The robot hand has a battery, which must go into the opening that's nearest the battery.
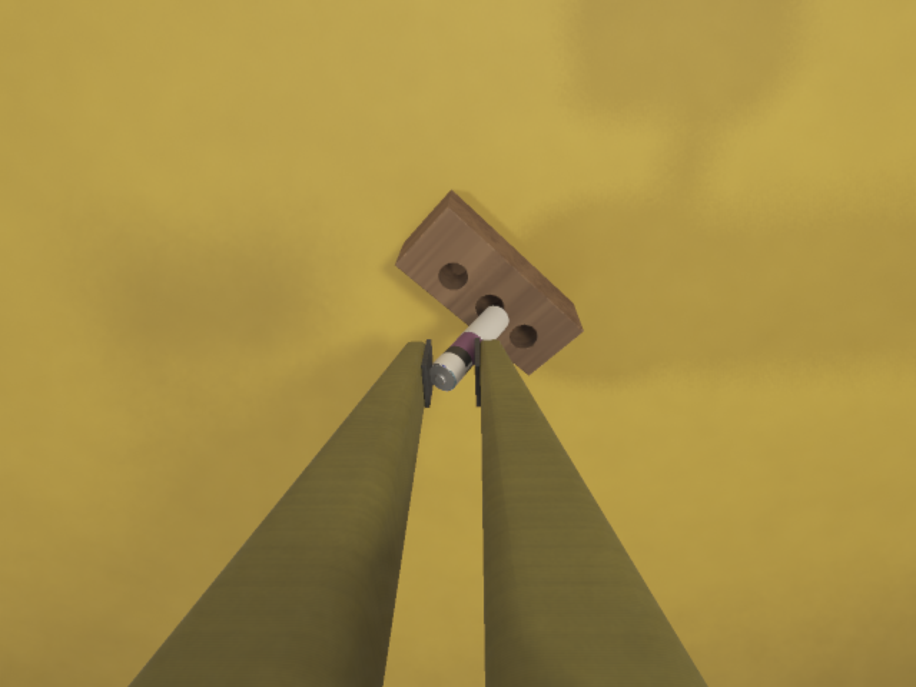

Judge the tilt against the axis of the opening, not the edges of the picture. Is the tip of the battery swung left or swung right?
It's swung right.
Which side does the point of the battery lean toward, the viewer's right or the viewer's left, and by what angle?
The viewer's right, 25°
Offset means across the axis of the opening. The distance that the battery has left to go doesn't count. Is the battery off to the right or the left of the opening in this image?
The right
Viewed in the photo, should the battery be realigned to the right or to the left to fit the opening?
Left
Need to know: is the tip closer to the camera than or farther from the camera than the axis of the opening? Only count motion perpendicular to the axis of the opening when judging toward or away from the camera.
Farther
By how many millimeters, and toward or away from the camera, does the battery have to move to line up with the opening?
2.1 mm toward the camera.
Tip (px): [496, 317]
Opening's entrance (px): [489, 308]
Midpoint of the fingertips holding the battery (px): [454, 358]
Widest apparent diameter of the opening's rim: 28 px
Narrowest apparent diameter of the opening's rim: 25 px
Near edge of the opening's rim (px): [488, 295]
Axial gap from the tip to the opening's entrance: 4.4 mm
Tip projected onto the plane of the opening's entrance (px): [496, 312]
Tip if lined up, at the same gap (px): [489, 313]
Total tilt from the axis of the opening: 25°
